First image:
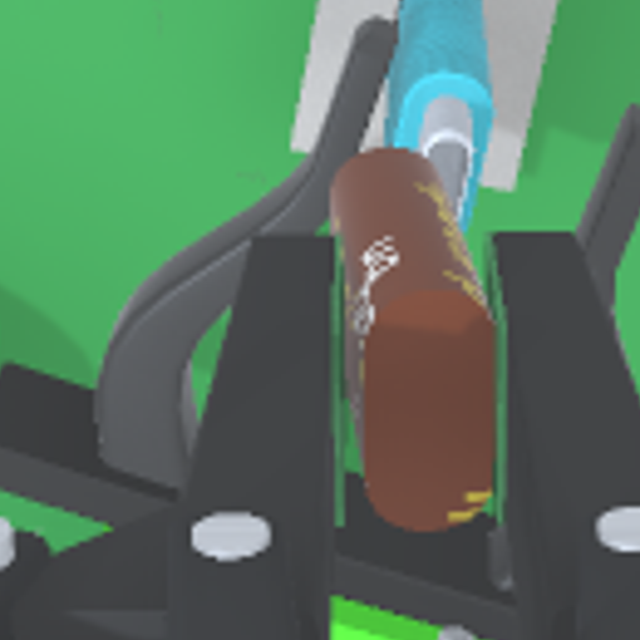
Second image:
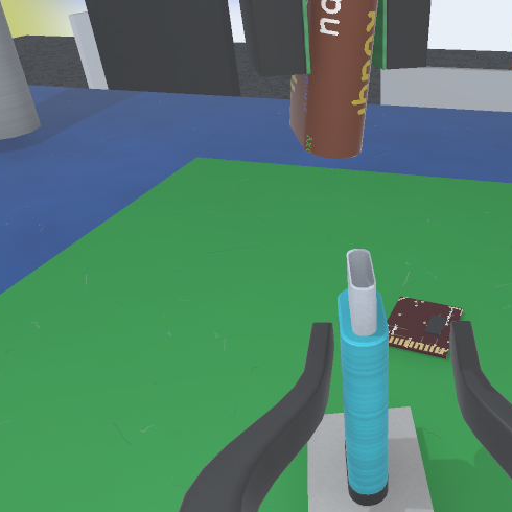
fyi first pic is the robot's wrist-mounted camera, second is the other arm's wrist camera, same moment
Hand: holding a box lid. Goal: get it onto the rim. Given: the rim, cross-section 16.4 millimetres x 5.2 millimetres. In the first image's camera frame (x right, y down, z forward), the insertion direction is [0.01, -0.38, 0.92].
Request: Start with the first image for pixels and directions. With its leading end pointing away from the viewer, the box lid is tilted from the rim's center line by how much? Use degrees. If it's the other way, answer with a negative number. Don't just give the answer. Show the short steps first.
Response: Leading end at [387, 255]
30 mm back along its center line: [430, 411]
If it were straight, that would be at [382, 403]
The difference has a component of 8.7 px away from the viewer
At about 11.23 px/mm, that's 8.7 / 11.23 = 0.8 mm
Its back end leans asin(0.8 / 30) = 2° that way, so its leading end points toward the viewer
=> -2

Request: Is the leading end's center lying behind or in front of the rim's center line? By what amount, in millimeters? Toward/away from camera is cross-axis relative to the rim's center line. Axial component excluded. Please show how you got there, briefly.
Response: The first image: leading end at [387, 255], rim at [438, 202]
The second image: leading end at [323, 137], rim at [360, 268]
Let g be the gap along the axis, d the offset away from the first image's camera, and s the offset to the right in the first image
s ≈ -5.0 mm
In the first image it looks 4.7 mm out along the axis: 0.37 g + 0.93 d + 0.03 s = 4.7
In the second image it looks 24.6 mm out along the axis: 0.84 g - 0.52 d + 0.15 s = 24.6
Solving: g = 26.8 mm, d = -5.4 mm
=> In front, 5.4 mm

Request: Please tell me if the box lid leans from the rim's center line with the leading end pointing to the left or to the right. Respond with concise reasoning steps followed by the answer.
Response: Leading end at [387, 255]
30 mm back along its center line: [430, 411]
If it were straight, that would be at [382, 403]
The difference has a component of 48.1 px to the right
At about 12.65 px/mm, that's 48.1 / 12.65 = 3.8 mm
Its back end leans asin(3.8 / 30) = 7° that way, so its leading end points to the left
=> Left

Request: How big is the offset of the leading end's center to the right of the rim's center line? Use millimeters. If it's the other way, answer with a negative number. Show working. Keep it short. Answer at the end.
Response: Leading end at [387, 255], rim at [438, 202]
Gap along the axis ≈ 26.8 mm
Pushed straight on, it lands at [390, 155]
Its miss has a component of 47.5 px to the left
Scale that way ≈ 9.5 px/mm
Offset = 47.5 / 9.5 = 5.0 mm
=> -5.0

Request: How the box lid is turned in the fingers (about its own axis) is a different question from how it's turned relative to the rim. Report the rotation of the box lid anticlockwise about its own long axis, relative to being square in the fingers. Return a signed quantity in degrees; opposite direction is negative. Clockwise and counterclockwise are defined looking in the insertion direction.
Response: 0

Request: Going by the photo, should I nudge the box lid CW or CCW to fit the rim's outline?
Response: Nudge it 12° CW.

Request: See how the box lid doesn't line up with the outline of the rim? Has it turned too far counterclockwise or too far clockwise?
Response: counterclockwise
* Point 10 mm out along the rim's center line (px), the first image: [439, 239]
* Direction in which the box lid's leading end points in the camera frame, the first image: [-0.12, -0.41, 0.91]
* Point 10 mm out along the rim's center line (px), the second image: [359, 225]
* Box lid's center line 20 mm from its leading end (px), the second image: [332, 22]
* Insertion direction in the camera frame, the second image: [0.01, 0.85, 0.53]
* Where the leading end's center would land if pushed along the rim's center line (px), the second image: [331, 259]

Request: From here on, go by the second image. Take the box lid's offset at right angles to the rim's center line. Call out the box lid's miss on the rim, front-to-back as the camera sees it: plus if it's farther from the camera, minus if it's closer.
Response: +4.0 mm

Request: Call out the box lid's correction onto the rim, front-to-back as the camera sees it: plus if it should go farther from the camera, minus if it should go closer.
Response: -4.0 mm
